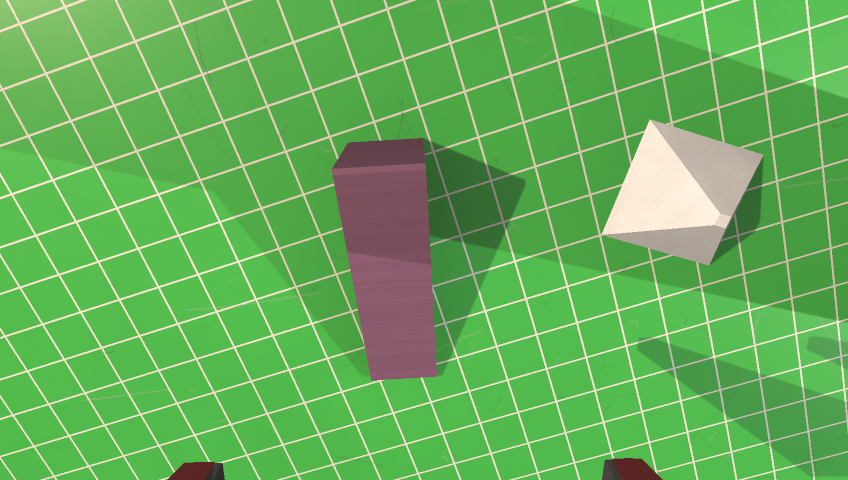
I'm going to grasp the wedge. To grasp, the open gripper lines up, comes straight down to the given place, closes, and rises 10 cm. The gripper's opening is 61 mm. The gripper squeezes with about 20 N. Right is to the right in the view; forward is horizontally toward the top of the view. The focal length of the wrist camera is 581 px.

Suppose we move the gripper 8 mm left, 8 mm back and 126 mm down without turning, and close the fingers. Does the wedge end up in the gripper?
Yes
